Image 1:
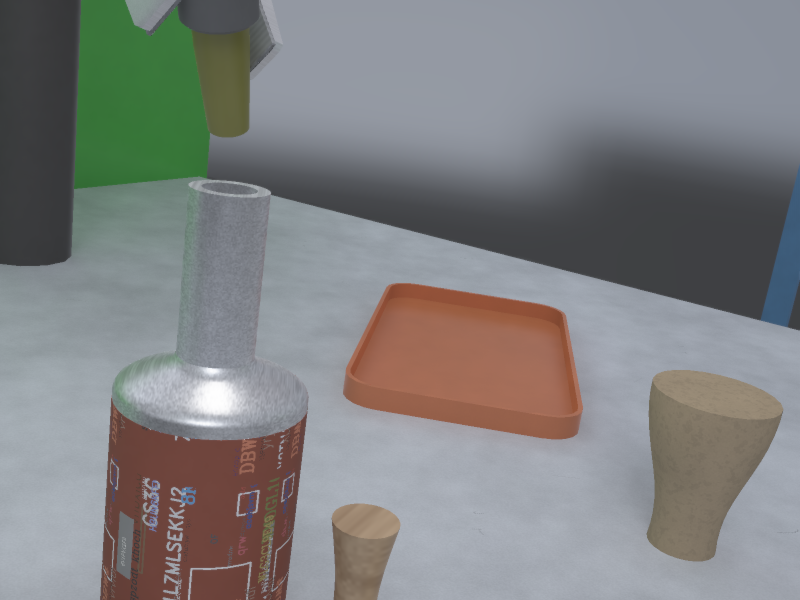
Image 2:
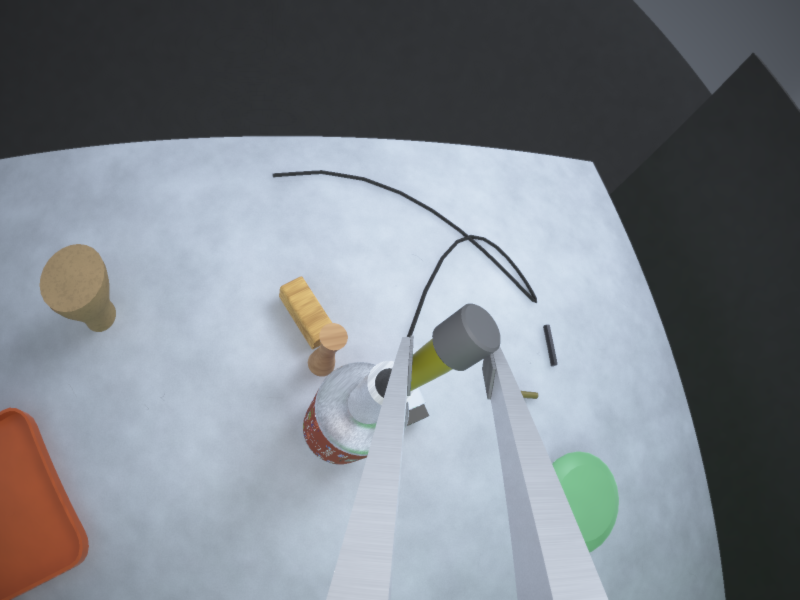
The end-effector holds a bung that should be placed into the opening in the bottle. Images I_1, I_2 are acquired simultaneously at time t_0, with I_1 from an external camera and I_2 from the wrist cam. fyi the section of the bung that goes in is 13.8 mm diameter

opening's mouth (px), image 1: (229, 188)
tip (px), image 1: (228, 126)
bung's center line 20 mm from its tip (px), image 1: (222, 56)
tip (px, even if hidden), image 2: (401, 381)
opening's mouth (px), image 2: (391, 384)
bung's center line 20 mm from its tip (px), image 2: (433, 360)
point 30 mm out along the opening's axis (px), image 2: (412, 365)
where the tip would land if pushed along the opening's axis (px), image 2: (390, 390)
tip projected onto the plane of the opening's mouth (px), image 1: (223, 186)
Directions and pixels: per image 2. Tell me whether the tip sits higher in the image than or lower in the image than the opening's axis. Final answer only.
lower
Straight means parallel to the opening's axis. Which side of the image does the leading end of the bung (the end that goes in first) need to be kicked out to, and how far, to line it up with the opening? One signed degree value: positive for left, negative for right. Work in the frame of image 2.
-21°
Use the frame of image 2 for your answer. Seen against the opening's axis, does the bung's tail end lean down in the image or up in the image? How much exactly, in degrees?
12 degrees up
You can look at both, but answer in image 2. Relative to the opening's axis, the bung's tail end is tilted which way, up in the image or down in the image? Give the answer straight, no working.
up
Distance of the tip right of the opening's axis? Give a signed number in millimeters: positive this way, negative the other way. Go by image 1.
-1.7
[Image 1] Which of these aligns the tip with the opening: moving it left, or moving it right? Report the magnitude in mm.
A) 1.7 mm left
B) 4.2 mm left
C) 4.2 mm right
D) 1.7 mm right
D
